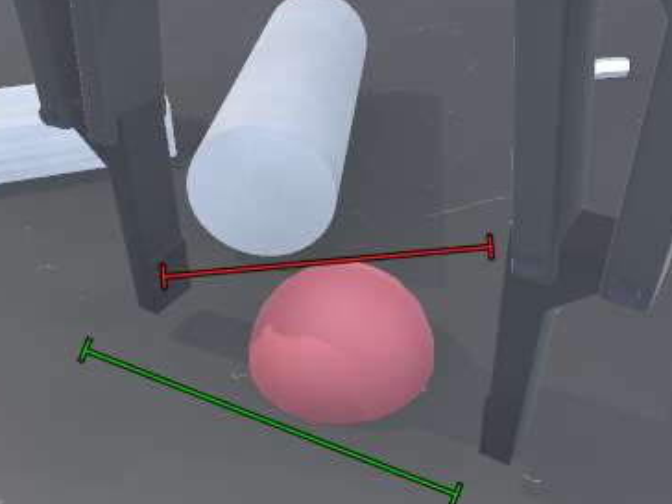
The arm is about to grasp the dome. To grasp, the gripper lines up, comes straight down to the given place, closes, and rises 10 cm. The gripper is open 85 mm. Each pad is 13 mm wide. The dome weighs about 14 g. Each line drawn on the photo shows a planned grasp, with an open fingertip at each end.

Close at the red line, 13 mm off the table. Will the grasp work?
No
